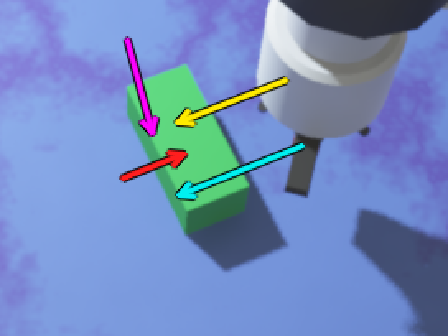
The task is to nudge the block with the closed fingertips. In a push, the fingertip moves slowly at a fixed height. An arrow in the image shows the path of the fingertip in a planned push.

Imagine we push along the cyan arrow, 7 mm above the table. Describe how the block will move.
It slides, and turns clockwise by about 50° (seen from above).
